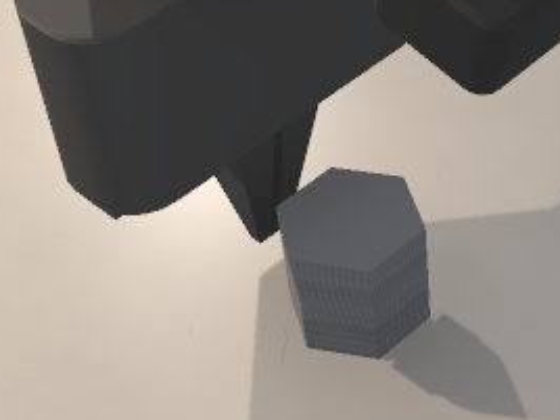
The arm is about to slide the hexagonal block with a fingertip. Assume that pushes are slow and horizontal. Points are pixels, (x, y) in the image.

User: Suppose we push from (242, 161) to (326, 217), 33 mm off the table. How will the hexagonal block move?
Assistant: It slides along with almost no turn.
